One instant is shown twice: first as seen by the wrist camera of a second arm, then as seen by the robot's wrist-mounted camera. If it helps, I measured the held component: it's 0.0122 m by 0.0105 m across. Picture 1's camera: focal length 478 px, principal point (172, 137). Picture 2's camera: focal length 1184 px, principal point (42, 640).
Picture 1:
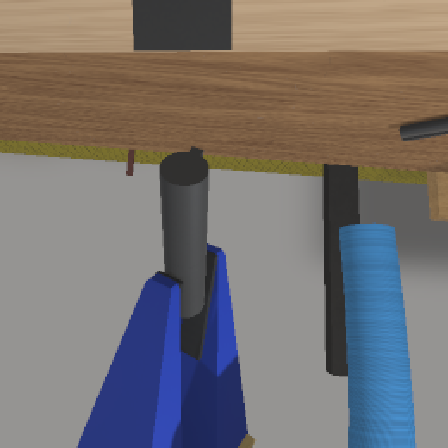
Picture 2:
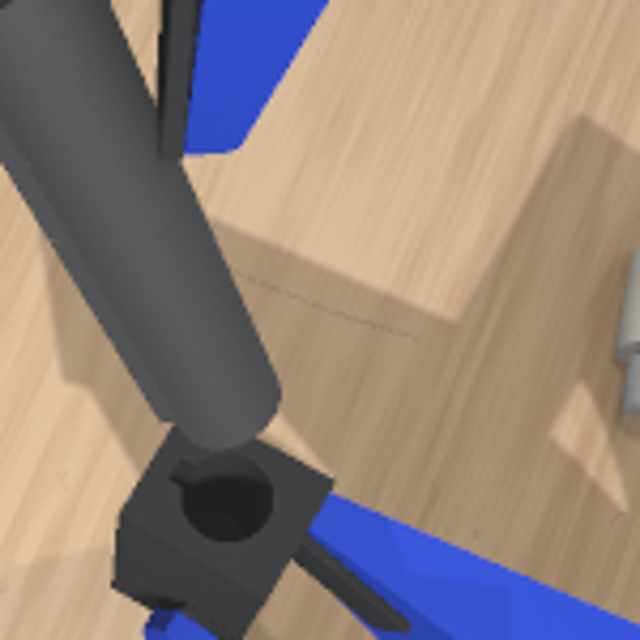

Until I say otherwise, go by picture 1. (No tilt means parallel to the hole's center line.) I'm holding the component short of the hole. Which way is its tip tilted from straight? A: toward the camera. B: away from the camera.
A
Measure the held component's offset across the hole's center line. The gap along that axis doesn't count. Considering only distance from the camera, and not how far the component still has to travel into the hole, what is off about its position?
It is too far from the camera
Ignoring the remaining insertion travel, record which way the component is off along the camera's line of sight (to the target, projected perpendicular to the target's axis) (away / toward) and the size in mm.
Away, 3.0 mm
